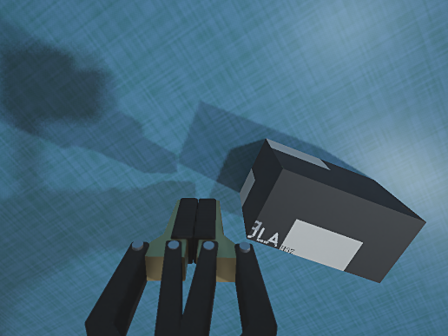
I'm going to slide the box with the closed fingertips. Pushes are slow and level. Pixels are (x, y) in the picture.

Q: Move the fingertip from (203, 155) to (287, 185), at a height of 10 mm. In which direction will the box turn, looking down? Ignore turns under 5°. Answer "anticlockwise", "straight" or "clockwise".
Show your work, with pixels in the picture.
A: In the picture, it goes mostly right.
The center of mass is at (318, 205). Projected to the push's height, it's at (311, 194).
The push's line passes through the center of mass.
Pushing right, through the center of mass, slides it with almost no turn.
Answer: straight
